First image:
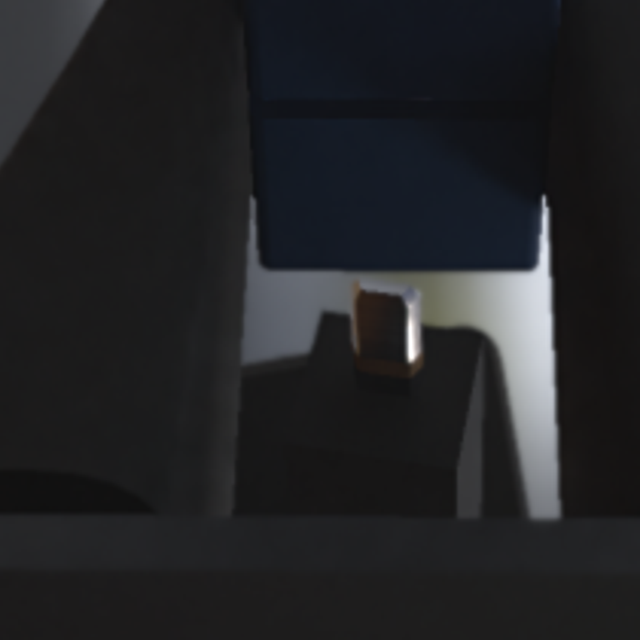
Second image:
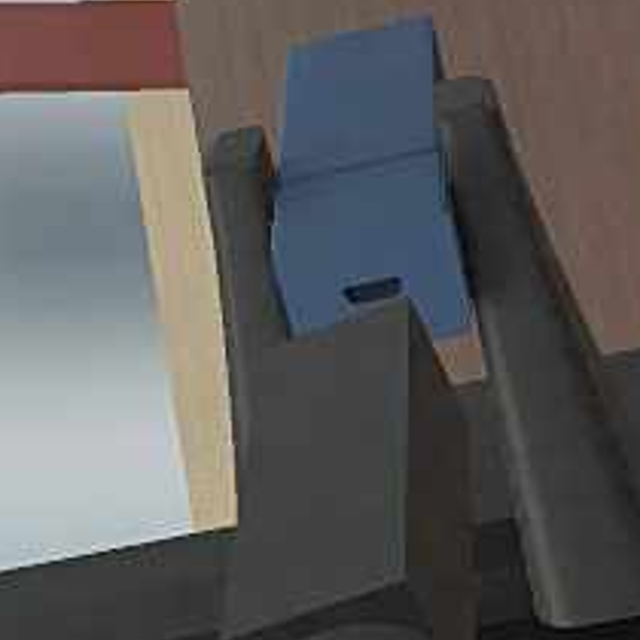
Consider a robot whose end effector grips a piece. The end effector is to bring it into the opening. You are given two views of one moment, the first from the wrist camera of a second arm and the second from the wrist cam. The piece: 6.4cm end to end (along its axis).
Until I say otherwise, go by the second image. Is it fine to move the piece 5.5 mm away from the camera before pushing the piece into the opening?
Not yet. Turn the piece 10° clockwise, as seen from its rear end. Then make that move, and slide it straight in.
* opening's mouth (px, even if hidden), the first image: (399, 191)
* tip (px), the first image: (383, 286)
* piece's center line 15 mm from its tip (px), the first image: (388, 438)
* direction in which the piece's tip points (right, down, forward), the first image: [-0.01, -0.77, -0.63]
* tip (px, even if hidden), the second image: (369, 317)
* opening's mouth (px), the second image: (373, 291)
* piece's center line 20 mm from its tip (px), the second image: (361, 472)
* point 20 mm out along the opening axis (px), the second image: (375, 430)
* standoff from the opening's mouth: 13.9 mm
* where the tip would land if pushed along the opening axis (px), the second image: (368, 226)
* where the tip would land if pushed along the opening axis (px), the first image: (383, 116)
